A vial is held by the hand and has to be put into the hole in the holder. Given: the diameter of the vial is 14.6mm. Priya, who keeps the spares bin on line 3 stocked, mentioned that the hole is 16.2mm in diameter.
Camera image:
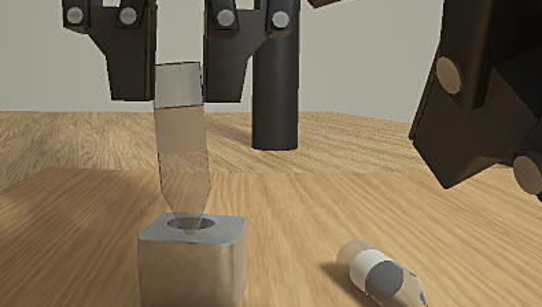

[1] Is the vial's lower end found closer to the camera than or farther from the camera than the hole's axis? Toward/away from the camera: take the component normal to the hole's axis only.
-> closer

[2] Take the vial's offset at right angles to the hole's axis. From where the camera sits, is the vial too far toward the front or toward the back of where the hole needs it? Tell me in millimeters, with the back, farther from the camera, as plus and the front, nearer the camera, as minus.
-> -23.0 mm

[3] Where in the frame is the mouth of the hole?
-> [190, 223]

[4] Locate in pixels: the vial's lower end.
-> [190, 233]

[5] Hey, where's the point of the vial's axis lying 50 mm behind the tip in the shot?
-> [175, 63]

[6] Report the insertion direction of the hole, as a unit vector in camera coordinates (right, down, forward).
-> [-0.02, 1.00, 0.01]

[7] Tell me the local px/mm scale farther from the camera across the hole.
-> 0.8

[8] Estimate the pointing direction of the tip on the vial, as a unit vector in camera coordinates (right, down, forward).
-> [0.08, 1.00, 0.01]

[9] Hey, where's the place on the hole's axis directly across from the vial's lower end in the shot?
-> [190, 213]

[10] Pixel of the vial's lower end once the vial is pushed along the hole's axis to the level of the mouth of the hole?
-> [191, 243]
